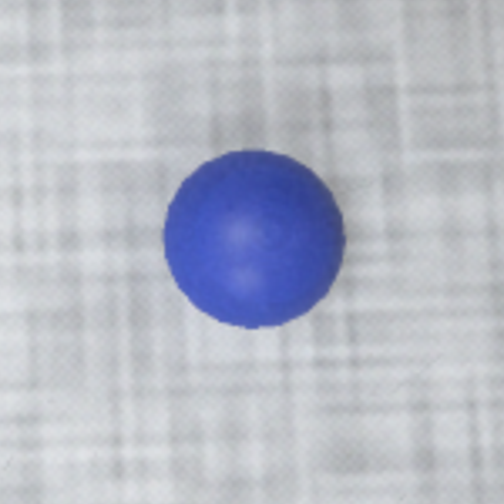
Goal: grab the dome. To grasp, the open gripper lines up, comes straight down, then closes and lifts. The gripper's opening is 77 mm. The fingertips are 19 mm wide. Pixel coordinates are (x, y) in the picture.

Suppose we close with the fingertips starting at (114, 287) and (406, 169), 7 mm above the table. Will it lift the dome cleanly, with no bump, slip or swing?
Yes
